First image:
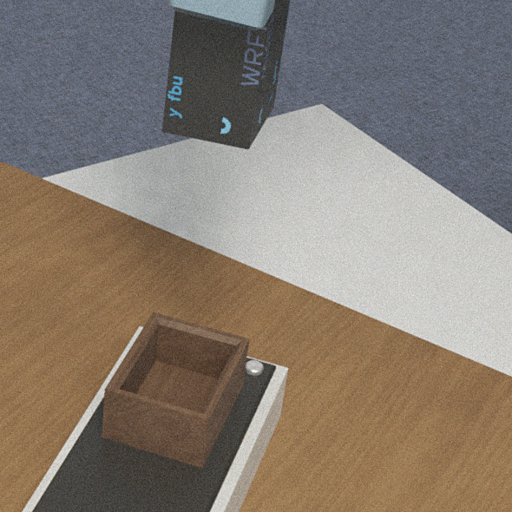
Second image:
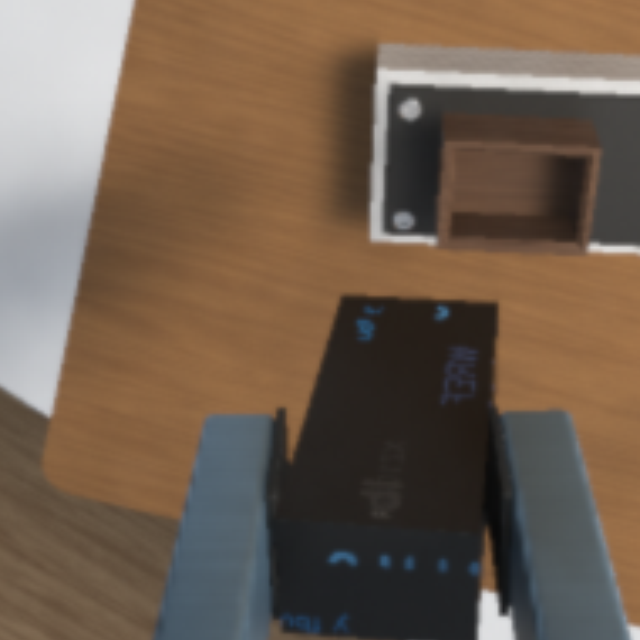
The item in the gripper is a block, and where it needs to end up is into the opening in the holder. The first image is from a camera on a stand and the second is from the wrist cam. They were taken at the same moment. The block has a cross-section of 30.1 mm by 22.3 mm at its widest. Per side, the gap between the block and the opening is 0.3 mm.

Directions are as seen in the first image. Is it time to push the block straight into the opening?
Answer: Not yet. Swing the block's rear end 6° nearer to the camera, pivoting on its tip. Roll it 3° clockwise, as seen from its rear end. Shift the block 4.1 mm to the left and 23.2 mm nearer to the camera. Then slide it straight in.
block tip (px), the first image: (219,119)
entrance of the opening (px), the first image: (179,363)
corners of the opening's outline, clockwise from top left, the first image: (159,320), (236,342), (201,409), (119,385)
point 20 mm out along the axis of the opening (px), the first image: (184,304)
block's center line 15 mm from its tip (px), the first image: (226,64)
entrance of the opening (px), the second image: (517,199)
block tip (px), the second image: (419,347)
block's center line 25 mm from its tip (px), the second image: (405,424)
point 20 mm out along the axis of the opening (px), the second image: (523,239)
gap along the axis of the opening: 63.1 mm
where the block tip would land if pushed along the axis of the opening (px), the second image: (418,203)
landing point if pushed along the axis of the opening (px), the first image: (199,313)
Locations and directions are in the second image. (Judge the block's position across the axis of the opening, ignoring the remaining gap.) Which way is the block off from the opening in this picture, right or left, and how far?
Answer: Left, 23.5 mm
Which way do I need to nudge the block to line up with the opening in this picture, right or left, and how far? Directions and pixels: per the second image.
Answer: Right, 23.5 mm
